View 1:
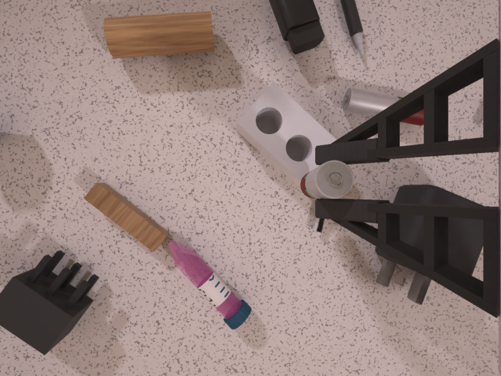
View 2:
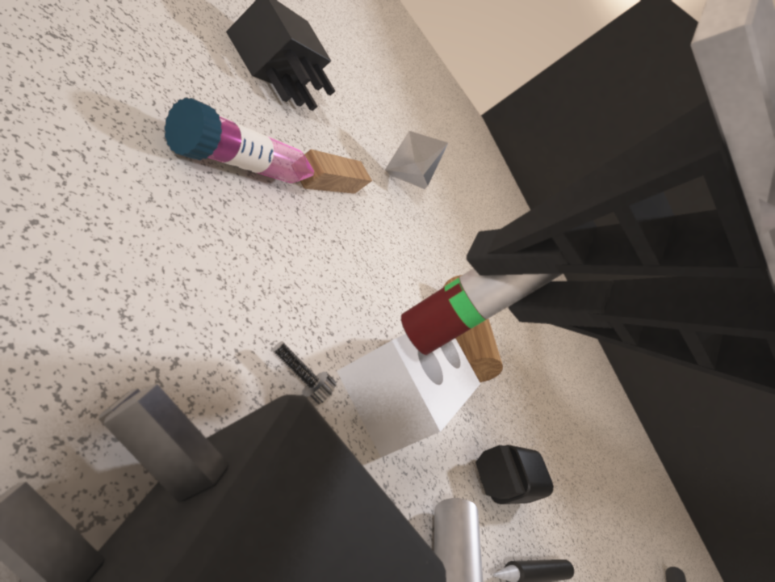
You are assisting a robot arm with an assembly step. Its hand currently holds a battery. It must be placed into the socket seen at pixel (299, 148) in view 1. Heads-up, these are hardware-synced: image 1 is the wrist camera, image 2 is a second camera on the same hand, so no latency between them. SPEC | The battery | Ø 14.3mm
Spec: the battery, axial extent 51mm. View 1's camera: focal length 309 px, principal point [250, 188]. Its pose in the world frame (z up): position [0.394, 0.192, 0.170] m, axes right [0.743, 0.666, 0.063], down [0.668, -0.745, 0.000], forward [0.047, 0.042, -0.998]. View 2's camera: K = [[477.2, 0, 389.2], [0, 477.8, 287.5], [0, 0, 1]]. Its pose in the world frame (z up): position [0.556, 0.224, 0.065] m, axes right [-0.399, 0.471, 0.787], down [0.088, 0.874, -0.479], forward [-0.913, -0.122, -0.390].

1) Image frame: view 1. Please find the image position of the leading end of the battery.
[313, 185]
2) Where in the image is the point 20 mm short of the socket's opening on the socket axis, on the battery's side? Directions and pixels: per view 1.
[308, 142]
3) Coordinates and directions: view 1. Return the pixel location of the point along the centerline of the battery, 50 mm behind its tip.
[334, 179]
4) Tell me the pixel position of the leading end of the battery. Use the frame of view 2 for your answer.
[413, 334]
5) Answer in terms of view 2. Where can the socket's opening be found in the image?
[430, 364]
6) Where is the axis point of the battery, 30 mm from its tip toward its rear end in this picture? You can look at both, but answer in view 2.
[501, 280]
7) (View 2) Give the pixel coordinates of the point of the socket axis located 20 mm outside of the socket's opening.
[482, 338]
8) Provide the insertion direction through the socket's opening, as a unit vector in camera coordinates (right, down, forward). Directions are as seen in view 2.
[-0.79, 0.48, 0.39]
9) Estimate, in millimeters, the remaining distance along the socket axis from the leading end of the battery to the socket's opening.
8 mm
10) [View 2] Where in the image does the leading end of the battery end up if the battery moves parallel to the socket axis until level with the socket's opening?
[393, 345]
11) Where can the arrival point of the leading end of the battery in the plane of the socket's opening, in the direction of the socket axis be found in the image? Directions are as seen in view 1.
[310, 185]
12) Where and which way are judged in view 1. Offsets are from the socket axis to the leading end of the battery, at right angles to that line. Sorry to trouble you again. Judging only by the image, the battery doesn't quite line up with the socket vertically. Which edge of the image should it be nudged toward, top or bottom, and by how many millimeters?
Top, 20 mm
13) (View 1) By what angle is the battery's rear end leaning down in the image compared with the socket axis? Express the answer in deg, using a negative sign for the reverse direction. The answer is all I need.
-2
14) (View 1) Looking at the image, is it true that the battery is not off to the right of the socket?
No
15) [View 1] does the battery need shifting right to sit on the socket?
no
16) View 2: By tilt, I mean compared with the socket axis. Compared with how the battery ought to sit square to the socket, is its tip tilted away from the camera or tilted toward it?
Toward it
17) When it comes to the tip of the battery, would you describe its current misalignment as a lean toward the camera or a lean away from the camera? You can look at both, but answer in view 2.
Toward
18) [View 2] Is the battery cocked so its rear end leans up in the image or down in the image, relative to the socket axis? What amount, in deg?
Up, 3°
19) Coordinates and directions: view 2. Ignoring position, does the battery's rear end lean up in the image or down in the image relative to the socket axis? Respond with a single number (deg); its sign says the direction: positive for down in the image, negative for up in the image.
-3
